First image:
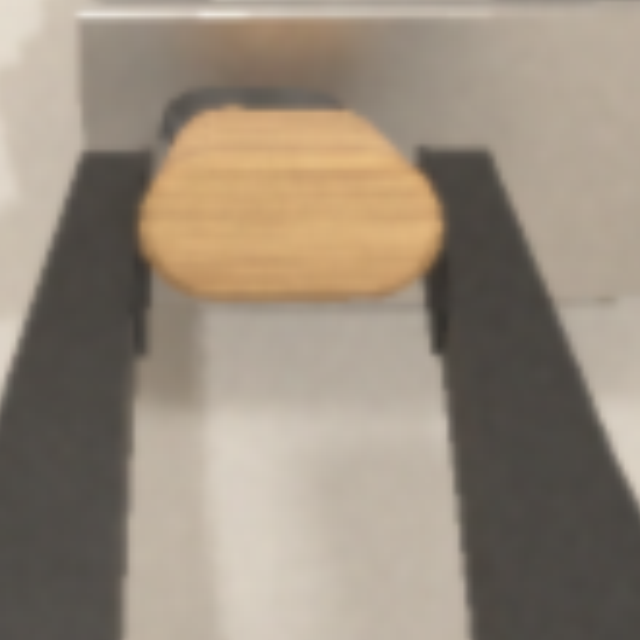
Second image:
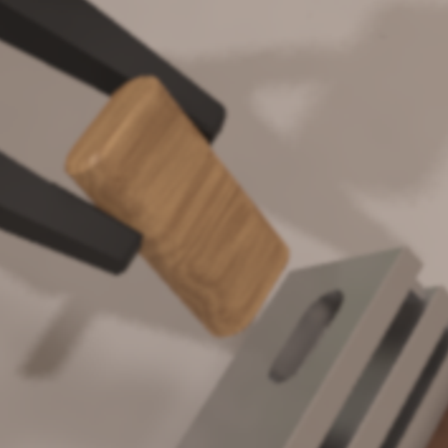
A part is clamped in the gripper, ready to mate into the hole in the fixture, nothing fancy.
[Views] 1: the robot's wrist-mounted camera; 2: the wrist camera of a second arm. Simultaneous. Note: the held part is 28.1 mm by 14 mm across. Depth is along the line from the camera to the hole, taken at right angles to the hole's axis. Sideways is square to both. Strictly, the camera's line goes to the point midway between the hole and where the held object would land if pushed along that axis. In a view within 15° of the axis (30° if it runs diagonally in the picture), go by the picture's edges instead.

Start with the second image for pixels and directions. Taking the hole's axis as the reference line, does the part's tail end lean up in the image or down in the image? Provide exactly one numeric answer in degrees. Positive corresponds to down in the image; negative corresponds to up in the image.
-5
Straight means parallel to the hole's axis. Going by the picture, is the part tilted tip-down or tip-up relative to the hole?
tip-down
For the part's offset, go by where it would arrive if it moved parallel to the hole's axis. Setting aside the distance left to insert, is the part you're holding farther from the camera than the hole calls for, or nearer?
Nearer
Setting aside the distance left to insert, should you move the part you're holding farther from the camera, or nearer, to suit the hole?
Farther
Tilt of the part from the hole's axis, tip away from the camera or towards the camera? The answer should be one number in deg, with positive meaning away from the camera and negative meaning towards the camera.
12
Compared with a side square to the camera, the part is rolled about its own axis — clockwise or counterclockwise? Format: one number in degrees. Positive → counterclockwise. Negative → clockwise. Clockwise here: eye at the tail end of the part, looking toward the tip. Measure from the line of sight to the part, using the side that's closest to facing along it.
31
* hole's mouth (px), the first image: (255, 135)
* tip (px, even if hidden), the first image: (278, 160)
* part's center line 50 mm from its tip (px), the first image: (290, 223)
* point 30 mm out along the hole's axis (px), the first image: (250, 209)
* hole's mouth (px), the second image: (306, 335)
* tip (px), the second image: (251, 292)
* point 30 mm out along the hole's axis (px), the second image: (220, 251)
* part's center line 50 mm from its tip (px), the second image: (119, 134)
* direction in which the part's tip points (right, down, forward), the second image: [0.49, 0.60, 0.64]
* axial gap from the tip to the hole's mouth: 19.2 mm
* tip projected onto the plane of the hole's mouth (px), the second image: (306, 346)
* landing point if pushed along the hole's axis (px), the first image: (278, 117)
